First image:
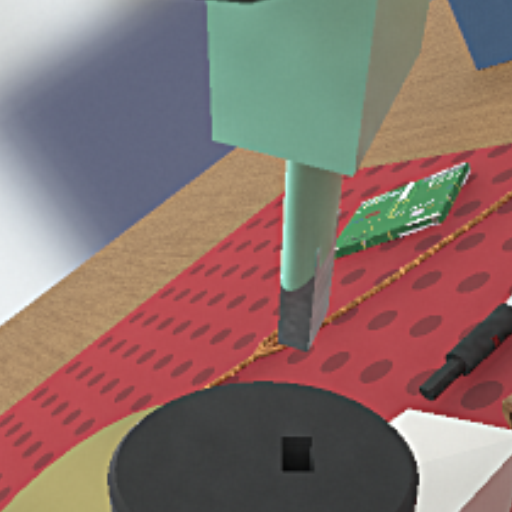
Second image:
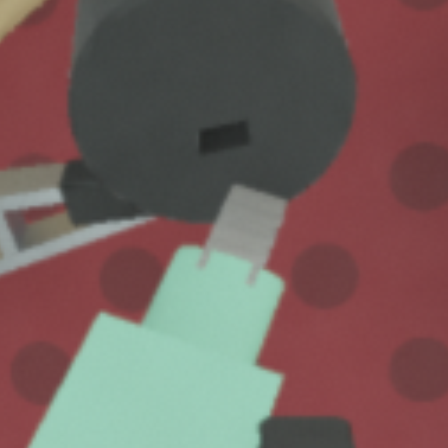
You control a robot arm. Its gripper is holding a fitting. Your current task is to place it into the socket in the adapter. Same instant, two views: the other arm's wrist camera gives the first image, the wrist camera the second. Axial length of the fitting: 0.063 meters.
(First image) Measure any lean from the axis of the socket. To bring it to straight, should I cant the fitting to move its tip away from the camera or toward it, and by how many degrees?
Tip toward the camera, 20°
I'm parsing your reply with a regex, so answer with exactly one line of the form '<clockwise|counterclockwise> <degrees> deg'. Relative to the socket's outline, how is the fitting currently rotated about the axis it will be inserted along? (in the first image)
clockwise 22 deg
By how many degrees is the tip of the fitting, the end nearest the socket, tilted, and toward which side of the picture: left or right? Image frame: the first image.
2° to the left
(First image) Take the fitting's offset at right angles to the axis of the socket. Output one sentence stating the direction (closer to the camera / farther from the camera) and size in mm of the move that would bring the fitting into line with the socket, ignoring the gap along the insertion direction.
Move it 3.1 mm closer to the camera.
